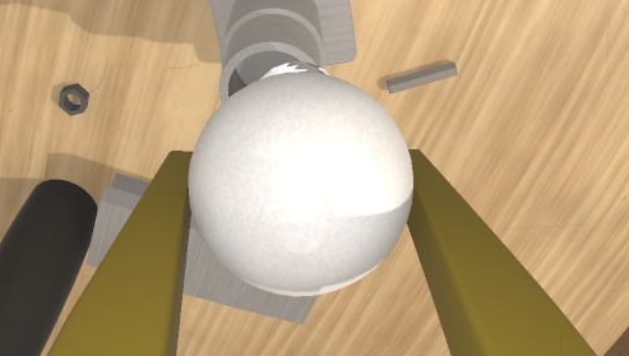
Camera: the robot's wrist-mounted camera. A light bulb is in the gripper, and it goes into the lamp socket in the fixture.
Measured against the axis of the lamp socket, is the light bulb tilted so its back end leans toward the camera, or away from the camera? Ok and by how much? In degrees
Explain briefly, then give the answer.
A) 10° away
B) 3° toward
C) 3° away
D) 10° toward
Leading end at (296, 104)
50 mm back along its center line: (300, 176)
If it were straight, that would be at (300, 211)
The difference has a component of 33.4 px toward the camera
At about 4.03 px/mm, that's 33.4 / 4.03 = 8.3 mm
Its back end leans asin(8.3 / 50) = 10° that way, so its leading end points away from the camera
Answer: D
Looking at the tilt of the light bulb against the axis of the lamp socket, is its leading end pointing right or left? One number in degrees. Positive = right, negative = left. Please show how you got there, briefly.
Leading end at (296, 104)
50 mm back along its center line: (300, 176)
If it were straight, that would be at (300, 211)
The difference has a component of 1.1 px left
At about 4.9 px/mm, that's 1.1 / 4.9 = 0.2 mm
Its back end leans asin(0.2 / 50) = 0° that way
Answer: 0
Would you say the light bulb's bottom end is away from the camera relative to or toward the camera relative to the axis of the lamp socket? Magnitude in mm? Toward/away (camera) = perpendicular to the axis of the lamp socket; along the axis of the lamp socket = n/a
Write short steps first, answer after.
Leading end at (296, 104), lamp socket at (271, 91)
Gap along the axis ≈ 17.4 mm
Pushed straight in, it lands at (295, 79)
Its miss has a component of 12.3 px toward the camera
Scale that way ≈ 2.99 px/mm
Offset = 12.3 / 2.99 = 4.1 mm
Answer: 4.1 mm toward
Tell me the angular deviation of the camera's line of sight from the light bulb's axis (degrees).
17
